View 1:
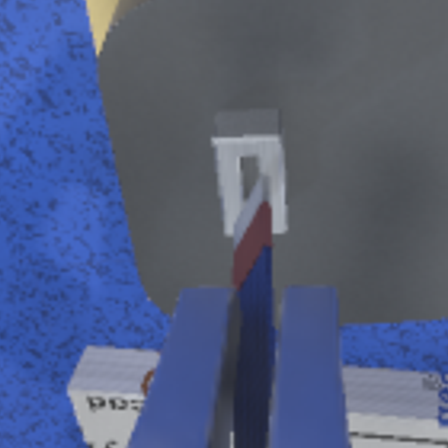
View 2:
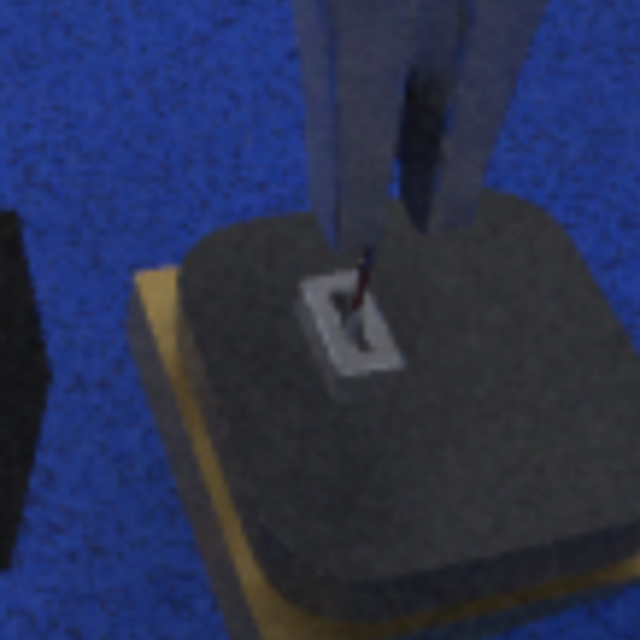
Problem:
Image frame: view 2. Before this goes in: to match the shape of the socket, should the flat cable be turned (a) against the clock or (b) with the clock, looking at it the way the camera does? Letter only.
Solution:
a
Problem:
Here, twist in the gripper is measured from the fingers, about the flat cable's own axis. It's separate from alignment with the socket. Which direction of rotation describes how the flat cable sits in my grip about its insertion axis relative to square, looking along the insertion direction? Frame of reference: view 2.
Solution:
Clockwise
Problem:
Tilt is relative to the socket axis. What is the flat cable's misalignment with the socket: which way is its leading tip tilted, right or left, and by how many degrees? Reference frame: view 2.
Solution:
Left, 3.2 degrees
